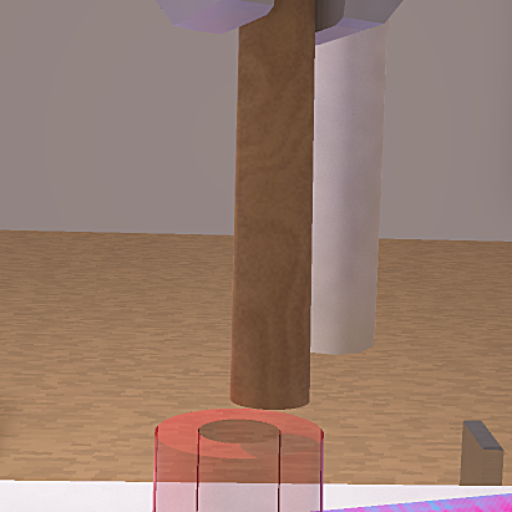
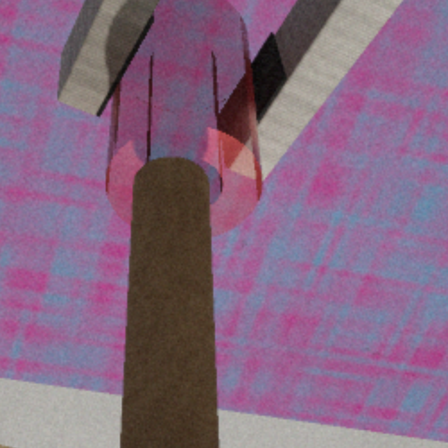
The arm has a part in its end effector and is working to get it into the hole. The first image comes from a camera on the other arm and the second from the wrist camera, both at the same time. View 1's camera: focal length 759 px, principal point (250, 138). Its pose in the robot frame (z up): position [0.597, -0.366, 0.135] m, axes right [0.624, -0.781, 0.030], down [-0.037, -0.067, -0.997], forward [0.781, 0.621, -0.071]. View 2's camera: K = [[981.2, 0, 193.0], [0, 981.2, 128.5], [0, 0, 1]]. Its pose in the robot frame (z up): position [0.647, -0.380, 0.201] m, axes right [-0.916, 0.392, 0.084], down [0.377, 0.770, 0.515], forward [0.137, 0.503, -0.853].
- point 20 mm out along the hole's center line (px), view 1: (242, 271)
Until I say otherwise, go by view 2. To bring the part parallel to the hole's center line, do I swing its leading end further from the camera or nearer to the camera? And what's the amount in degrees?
0°
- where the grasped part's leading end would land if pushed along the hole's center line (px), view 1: (268, 439)
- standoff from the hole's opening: 4.8 mm
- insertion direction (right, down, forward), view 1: [-0.02, 1.00, -0.09]
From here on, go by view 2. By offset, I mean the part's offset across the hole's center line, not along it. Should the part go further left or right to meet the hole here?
right
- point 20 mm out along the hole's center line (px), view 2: (185, 299)
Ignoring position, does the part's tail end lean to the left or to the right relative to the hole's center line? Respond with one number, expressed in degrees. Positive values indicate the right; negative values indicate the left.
0
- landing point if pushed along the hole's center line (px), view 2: (171, 160)
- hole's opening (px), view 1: (239, 430)
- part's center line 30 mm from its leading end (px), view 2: (169, 378)
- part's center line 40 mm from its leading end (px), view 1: (276, 78)
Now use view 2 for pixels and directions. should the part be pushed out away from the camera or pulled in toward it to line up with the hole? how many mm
pushed out away from the camera, 4.5 mm
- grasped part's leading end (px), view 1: (269, 399)
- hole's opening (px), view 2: (184, 186)
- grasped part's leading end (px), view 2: (171, 185)
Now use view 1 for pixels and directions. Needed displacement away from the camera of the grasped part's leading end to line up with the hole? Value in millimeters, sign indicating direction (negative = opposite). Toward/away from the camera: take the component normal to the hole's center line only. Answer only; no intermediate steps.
3.1
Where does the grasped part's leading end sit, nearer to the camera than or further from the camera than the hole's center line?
nearer
